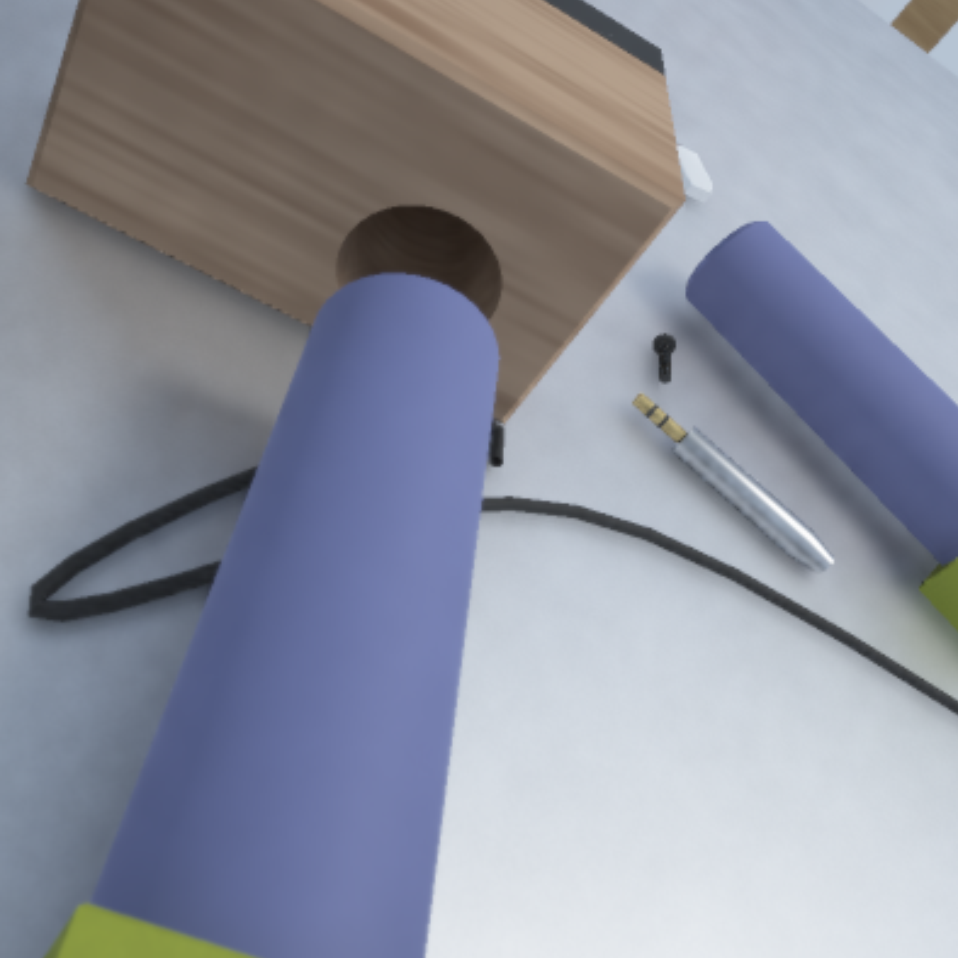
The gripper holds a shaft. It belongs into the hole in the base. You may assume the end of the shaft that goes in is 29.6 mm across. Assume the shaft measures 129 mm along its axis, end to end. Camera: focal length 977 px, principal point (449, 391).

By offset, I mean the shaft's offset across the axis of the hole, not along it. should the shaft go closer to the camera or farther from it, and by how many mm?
farther from the camera, 4 mm
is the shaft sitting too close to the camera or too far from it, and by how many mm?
too close to the camera, 4 mm
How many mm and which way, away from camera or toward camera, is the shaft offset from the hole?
4 mm toward the camera.
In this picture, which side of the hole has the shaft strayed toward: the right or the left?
It has strayed toward the right.
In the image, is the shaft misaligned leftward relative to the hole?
No
